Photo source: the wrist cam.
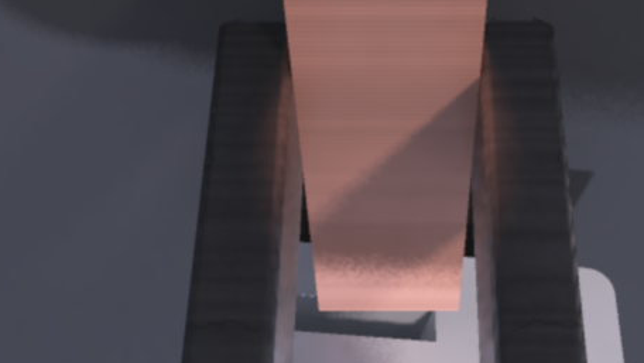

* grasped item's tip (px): (388, 296)
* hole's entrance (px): (365, 318)
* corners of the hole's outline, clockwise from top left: (295, 294), (435, 305), (436, 342), (293, 330)
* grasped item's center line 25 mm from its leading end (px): (387, 179)
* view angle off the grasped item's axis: 28°
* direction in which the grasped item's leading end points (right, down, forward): [0.00, 0.58, 0.81]
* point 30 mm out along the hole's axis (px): (416, 183)

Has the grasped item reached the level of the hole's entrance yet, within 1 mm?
no
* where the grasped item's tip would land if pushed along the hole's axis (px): (382, 313)
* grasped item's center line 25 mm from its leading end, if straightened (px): (434, 182)

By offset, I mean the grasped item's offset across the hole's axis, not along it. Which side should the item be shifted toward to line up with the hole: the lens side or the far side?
the lens side

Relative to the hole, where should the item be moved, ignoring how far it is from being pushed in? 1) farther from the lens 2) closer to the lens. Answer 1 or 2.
2

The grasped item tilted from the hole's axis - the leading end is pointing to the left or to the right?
right

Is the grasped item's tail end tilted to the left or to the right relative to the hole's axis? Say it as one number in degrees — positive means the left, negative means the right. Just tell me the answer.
10

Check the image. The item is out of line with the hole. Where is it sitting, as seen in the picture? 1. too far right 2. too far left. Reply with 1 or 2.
1

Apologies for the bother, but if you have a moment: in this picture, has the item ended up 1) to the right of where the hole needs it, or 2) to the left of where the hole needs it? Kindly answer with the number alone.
1
